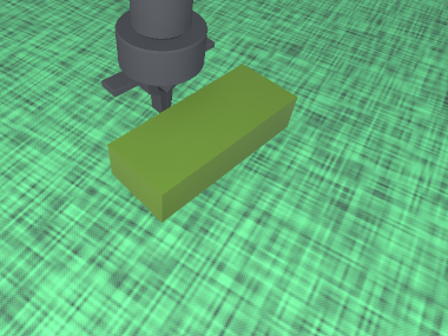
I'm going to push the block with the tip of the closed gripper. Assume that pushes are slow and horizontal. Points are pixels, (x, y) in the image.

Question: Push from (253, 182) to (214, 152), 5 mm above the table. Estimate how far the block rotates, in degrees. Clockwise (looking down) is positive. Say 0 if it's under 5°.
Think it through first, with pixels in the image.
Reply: In the image, it goes mostly left.
The center of mass is at (206, 134). Projected to the push's height, it's at (205, 145).
The push's line passes through the center of mass.
Pushing left, through the center of mass, slides it with almost no turn.
Answer: 0
